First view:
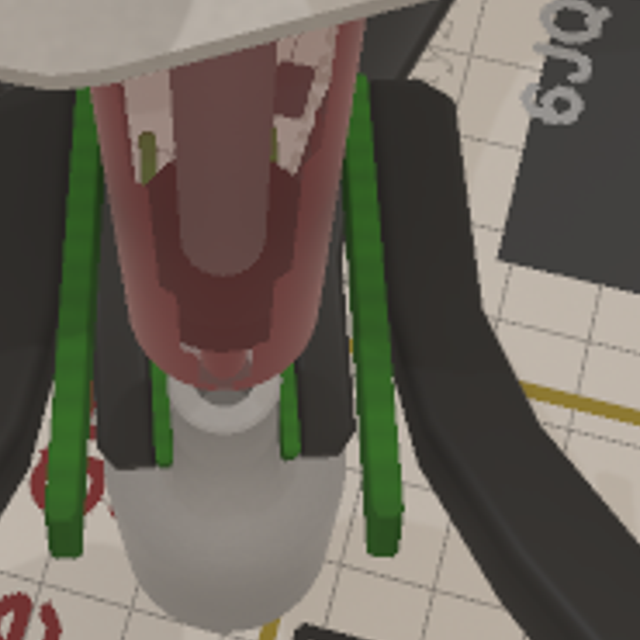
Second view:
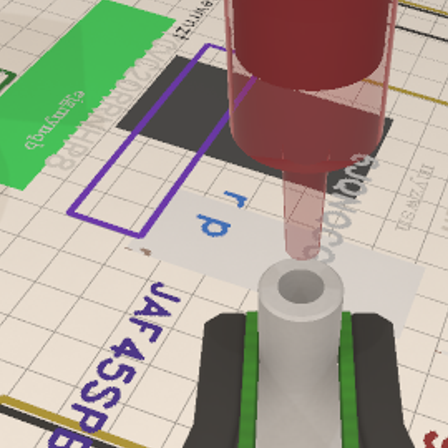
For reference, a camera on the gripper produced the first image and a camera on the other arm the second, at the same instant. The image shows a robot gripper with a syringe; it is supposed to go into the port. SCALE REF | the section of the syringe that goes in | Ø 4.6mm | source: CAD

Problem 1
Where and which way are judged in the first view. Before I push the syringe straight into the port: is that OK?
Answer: Yes. It's lined up and straight, so guide it straight in.
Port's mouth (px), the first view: [224, 376]
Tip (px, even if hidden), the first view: [223, 356]
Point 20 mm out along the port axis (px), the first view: [222, 305]
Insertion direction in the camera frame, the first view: [-0.01, 0.38, 0.93]
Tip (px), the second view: [302, 248]
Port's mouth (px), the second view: [301, 286]
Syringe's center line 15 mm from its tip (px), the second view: [306, 134]
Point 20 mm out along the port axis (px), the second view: [306, 144]
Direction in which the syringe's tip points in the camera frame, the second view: [-0.02, 0.63, 0.78]
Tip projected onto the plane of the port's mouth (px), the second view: [301, 286]
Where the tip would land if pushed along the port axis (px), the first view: [224, 376]
